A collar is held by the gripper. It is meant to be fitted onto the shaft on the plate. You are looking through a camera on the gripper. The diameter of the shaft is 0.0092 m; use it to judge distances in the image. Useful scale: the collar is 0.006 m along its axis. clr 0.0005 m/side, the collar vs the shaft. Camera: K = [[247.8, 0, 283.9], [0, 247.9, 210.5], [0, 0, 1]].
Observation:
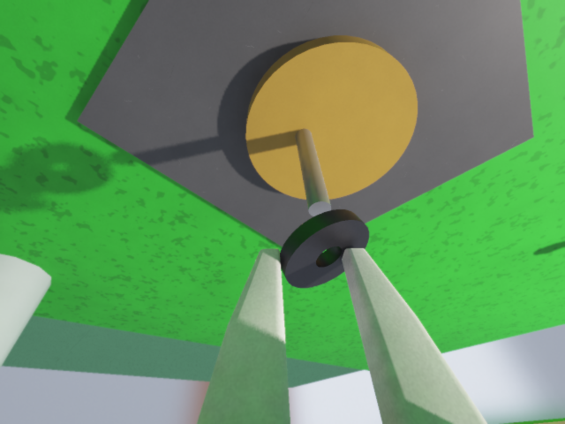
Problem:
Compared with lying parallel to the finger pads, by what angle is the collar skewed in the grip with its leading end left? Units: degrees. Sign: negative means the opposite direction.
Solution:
20
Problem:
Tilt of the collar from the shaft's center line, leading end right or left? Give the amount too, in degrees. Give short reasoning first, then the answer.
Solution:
Leading end at [320, 245]
10 mm back along its center line: [335, 266]
If it were straight, that would be at [325, 270]
The difference has a component of 10.8 px right
At about 3.07 px/mm, that's 10.8 / 3.07 = 3.5 mm
Its back end leans asin(3.5 / 10) = 20° that way, so its leading end points left
Answer: 20 deg left
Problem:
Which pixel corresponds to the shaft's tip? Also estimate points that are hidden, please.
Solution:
[319, 209]
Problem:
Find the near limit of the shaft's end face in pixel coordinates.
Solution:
[318, 201]
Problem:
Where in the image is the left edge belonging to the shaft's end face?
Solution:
[308, 211]
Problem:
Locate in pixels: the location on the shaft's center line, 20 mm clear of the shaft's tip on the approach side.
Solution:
[329, 251]
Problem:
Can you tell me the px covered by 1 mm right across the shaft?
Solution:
2.5
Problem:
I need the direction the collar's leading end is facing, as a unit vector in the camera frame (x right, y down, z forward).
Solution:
[-0.40, -0.61, 0.68]
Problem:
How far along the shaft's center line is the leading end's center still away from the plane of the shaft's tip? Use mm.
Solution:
17.0 mm
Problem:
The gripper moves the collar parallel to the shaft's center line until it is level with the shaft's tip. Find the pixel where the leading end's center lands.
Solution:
[313, 210]
